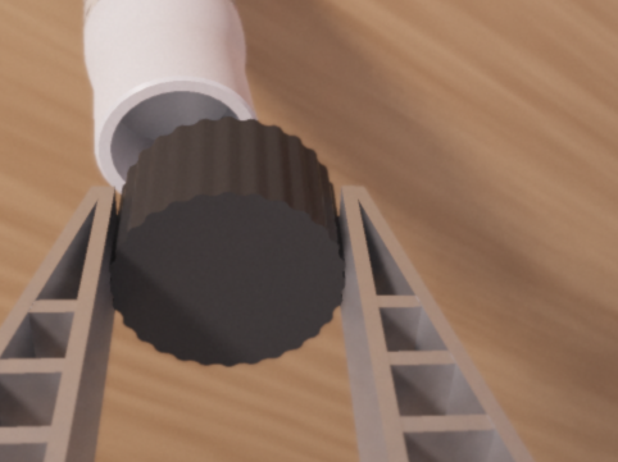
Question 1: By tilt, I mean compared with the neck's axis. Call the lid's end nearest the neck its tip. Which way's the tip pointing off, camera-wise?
Away from the camera.
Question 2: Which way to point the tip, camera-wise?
Toward the camera.
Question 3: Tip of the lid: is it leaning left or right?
Right.
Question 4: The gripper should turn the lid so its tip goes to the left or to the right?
So the tip goes to the left.
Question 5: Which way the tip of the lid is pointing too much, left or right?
It points too much to the right.
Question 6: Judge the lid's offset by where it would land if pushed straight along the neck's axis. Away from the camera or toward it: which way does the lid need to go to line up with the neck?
toward
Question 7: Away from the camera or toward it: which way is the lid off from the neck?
away
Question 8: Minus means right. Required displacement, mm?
6.5 mm
